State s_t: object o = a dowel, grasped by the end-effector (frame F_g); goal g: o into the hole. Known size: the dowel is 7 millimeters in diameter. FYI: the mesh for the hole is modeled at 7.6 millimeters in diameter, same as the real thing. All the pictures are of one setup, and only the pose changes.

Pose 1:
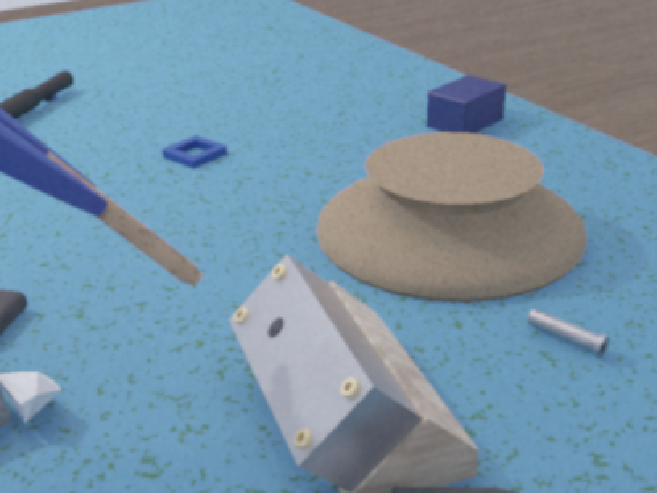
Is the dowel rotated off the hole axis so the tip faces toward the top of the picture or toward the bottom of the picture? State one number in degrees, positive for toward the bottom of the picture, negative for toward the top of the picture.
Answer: 5.1

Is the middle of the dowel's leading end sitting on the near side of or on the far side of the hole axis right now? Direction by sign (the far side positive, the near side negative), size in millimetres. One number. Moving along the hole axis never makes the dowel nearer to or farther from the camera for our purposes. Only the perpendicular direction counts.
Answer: 7

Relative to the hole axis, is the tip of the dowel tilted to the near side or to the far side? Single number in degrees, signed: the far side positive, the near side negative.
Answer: -21.2
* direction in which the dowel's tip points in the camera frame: [0.77, 0.60, 0.23]

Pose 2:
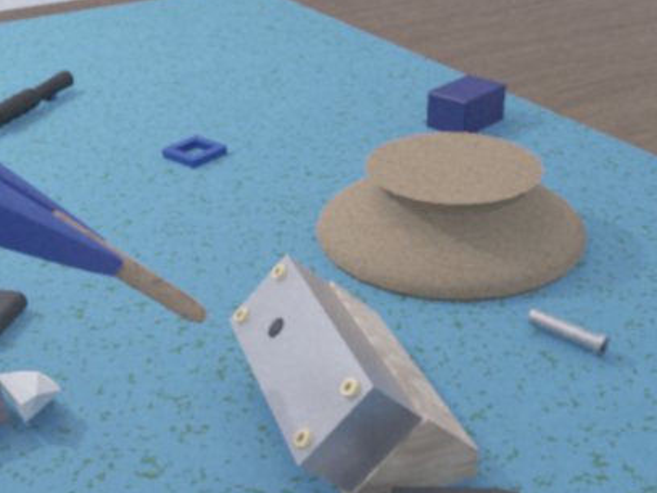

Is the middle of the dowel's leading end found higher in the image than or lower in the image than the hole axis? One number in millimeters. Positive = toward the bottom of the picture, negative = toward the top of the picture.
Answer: 9

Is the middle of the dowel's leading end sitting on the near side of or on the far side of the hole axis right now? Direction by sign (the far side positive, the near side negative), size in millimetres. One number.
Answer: 1

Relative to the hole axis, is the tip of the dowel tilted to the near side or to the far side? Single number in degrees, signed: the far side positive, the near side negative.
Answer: 7.9
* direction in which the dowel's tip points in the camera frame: [0.60, 0.42, 0.68]

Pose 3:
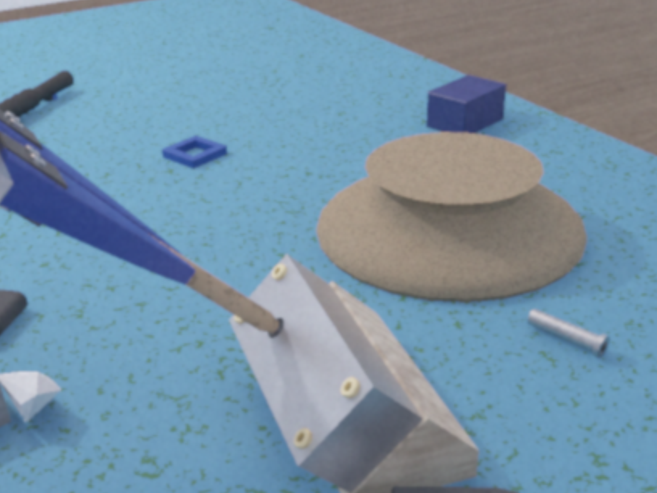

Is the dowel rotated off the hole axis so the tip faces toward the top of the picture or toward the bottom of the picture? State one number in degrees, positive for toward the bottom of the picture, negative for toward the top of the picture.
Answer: -0.3

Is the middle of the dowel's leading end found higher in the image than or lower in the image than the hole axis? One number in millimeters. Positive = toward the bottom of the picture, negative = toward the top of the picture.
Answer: 0

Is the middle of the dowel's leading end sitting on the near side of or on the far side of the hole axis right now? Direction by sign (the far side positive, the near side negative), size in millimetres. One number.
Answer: 0

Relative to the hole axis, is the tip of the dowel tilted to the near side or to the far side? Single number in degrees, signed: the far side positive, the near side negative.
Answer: -0.2
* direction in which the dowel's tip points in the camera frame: [0.69, 0.45, 0.57]

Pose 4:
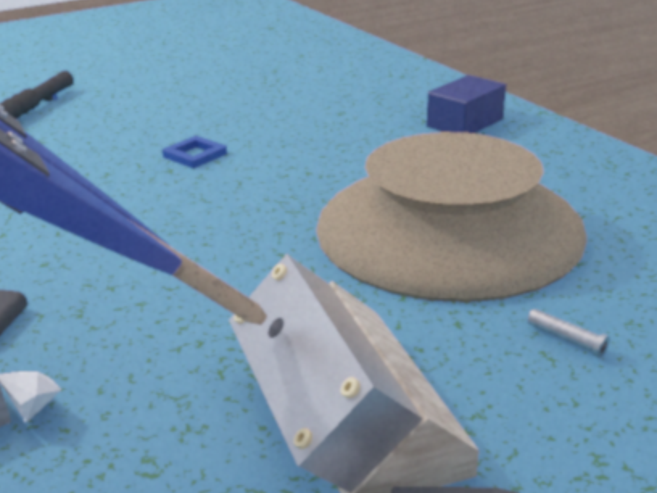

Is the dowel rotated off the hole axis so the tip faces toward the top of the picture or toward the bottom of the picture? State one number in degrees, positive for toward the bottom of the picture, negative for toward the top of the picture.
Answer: 0.0

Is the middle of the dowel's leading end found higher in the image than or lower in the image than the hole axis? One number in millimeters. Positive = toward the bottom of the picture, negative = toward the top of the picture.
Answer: 0

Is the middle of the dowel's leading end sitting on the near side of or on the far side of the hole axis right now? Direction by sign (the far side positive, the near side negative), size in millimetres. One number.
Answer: 0

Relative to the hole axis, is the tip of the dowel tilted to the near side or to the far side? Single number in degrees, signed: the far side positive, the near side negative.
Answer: 0.0
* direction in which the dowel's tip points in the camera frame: [0.69, 0.45, 0.57]

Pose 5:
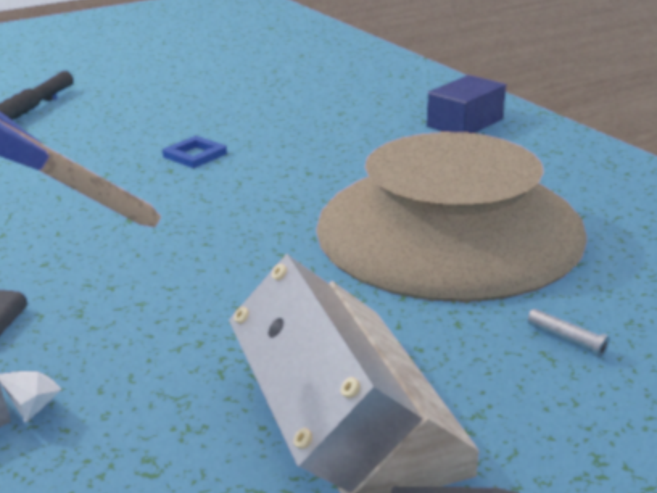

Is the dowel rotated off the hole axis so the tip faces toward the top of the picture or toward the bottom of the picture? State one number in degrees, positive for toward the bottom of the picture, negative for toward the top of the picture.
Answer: -4.6

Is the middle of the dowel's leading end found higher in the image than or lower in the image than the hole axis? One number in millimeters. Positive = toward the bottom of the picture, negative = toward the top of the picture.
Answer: -8

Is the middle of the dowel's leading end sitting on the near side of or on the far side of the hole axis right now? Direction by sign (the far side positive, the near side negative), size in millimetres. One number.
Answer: 9

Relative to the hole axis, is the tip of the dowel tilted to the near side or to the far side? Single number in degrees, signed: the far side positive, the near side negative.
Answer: -3.1
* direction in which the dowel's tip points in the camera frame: [0.75, 0.40, 0.52]

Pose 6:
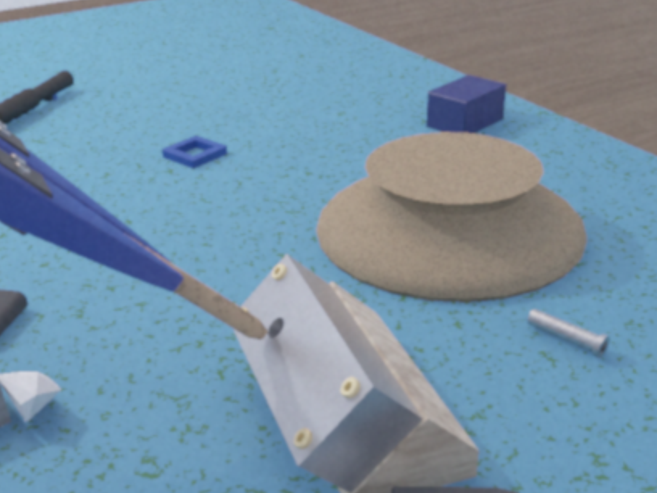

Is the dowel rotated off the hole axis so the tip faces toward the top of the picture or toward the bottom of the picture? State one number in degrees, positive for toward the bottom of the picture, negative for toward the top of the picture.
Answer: 0.0

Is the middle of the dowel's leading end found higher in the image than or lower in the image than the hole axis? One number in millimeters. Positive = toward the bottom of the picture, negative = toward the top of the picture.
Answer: 4

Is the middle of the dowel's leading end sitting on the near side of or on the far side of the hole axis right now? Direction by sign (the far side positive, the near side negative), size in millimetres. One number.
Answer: 1

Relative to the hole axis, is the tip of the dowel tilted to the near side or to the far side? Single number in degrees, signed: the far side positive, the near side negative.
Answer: 0.0
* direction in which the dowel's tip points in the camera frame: [0.69, 0.45, 0.57]

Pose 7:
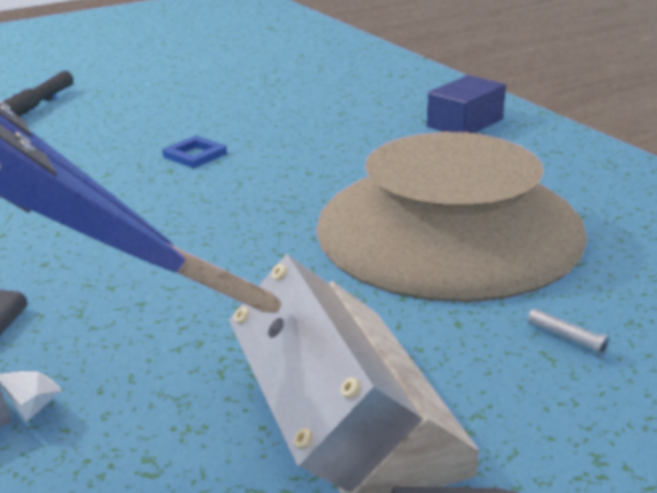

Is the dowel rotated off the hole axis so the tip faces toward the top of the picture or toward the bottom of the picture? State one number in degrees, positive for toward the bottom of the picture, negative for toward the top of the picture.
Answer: -7.6

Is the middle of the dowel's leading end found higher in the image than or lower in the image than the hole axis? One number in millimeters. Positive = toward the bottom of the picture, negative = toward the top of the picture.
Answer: -6

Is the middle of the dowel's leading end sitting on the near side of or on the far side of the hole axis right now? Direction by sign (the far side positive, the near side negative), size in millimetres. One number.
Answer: -1

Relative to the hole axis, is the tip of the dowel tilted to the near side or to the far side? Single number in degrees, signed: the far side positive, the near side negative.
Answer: -7.4
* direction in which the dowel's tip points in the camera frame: [0.81, 0.37, 0.46]

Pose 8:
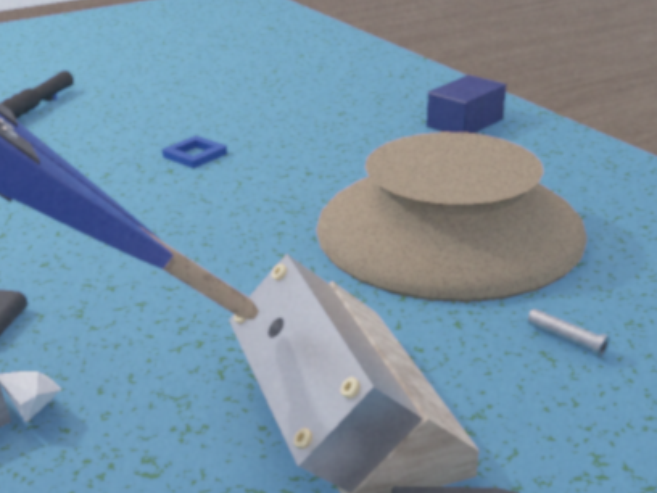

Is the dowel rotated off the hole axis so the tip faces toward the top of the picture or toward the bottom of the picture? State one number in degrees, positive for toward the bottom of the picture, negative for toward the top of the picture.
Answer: 0.0

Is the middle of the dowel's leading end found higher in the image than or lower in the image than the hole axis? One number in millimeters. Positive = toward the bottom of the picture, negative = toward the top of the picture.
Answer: 0

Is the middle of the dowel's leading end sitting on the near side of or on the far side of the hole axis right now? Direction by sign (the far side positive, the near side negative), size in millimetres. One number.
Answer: 0

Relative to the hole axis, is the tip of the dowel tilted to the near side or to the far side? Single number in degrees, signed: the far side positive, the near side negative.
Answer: 0.0
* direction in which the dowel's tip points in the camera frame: [0.69, 0.45, 0.57]
